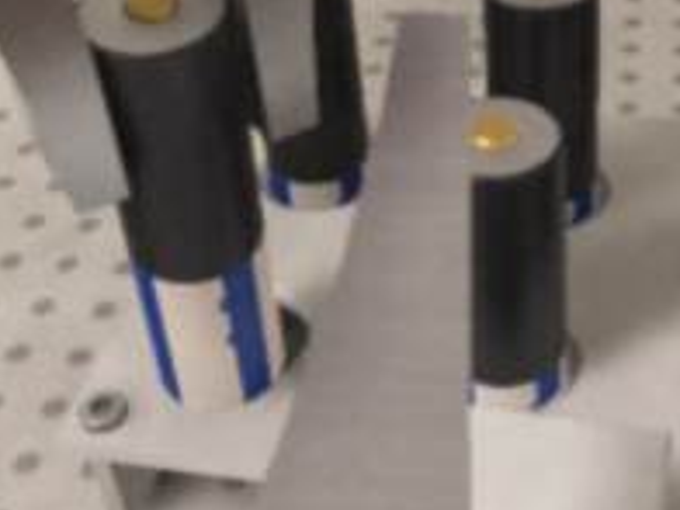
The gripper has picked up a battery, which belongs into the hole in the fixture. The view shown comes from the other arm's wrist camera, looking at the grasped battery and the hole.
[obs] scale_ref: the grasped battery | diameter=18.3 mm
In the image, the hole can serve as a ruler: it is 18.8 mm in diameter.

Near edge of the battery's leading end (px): (232, 411)
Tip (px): (222, 361)
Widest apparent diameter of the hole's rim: 124 px
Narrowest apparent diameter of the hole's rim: 85 px
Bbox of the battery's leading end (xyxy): [159, 314, 283, 413]
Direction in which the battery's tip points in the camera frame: [0.00, 0.74, 0.67]
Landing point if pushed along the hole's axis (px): (223, 367)
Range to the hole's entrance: 20.1 cm

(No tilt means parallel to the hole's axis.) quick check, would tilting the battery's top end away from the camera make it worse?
no

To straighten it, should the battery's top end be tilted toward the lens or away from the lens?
Away from the lens, 6 degrees.
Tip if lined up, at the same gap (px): (246, 326)
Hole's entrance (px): (247, 331)

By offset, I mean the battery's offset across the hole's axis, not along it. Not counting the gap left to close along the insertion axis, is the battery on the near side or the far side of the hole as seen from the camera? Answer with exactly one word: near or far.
near

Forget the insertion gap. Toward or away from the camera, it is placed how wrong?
Too much toward the camera
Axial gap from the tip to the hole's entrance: 1.1 mm
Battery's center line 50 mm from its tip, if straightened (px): (156, 82)

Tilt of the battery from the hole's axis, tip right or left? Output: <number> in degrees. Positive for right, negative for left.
-1

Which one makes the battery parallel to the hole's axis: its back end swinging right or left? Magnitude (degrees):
Left, 1°
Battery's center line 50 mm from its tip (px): (171, 107)
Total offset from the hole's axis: 7.7 mm
